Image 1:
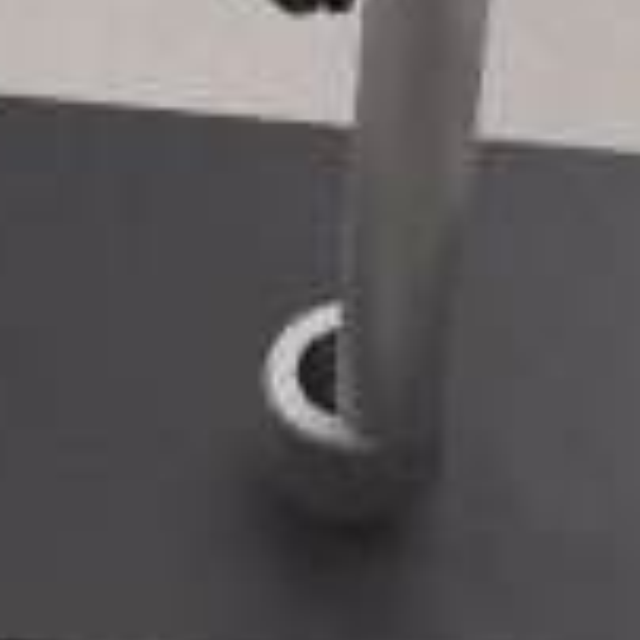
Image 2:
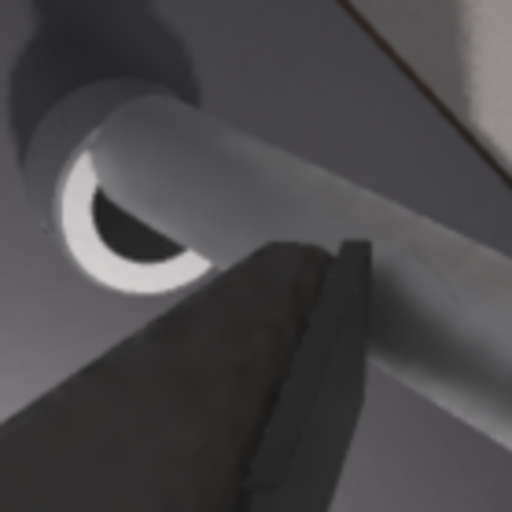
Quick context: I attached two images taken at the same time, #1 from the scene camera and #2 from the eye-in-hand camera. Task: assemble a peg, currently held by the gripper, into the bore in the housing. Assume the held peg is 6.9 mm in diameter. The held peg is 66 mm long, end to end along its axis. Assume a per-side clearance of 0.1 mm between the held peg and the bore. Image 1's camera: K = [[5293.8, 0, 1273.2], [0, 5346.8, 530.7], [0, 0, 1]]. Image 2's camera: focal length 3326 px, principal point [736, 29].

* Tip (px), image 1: [390, 396]
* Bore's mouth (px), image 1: [354, 371]
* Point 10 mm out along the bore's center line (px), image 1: [351, 274]
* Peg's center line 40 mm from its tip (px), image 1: [424, 31]
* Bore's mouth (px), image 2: [152, 205]
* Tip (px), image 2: [152, 155]
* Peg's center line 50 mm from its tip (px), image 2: [451, 318]
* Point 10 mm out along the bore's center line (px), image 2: [197, 252]
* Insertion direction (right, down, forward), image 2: [-0.40, -0.21, 0.89]
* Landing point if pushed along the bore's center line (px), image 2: [150, 152]
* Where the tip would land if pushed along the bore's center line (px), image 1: [390, 401]
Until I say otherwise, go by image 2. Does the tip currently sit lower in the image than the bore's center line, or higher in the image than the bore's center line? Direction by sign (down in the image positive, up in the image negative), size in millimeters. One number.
-3
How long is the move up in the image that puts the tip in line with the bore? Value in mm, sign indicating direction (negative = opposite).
-3
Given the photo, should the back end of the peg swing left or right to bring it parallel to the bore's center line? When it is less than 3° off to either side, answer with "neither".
neither
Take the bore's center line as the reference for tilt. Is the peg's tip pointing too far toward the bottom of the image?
Yes
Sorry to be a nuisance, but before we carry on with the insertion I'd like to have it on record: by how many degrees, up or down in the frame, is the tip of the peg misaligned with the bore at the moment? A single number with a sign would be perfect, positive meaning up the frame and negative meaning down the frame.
-6°
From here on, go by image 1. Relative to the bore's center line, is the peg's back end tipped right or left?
Right
